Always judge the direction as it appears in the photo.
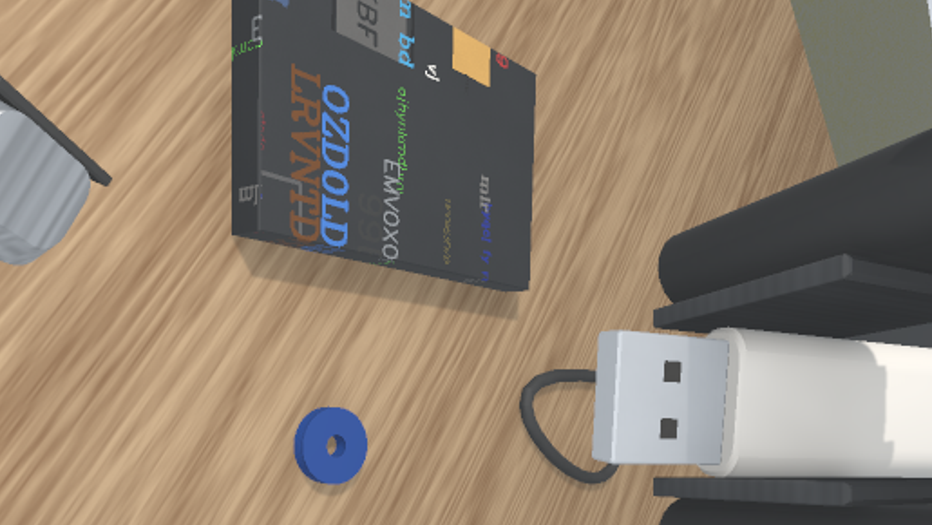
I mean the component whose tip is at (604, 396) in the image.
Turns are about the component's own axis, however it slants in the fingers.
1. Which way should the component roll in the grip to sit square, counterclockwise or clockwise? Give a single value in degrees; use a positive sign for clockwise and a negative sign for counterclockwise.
-6
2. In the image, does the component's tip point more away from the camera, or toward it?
Toward
